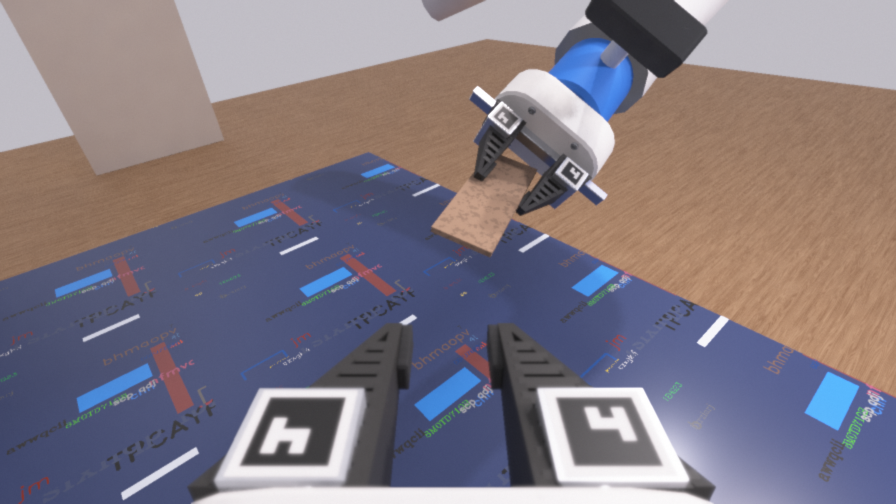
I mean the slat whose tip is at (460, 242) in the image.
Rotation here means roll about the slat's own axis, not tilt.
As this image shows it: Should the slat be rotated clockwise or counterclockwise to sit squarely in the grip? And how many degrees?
clockwise, 18.4 deg
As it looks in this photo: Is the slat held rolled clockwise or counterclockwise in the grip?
counterclockwise
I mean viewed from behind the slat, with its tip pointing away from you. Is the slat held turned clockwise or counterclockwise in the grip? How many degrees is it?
clockwise, 18.4 deg
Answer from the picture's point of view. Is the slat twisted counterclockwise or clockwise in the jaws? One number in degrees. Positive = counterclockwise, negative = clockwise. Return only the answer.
18.4
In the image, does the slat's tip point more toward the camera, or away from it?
toward
